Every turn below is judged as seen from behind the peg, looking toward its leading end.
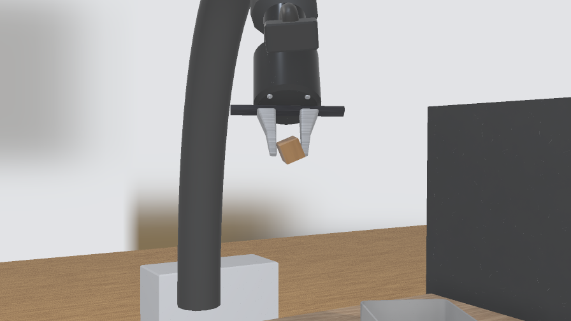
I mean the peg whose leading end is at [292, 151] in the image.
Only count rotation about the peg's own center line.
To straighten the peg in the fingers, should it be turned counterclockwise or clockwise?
counterclockwise
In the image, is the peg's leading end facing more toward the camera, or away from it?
toward
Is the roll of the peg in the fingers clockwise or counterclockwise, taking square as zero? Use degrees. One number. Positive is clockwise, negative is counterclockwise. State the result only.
23
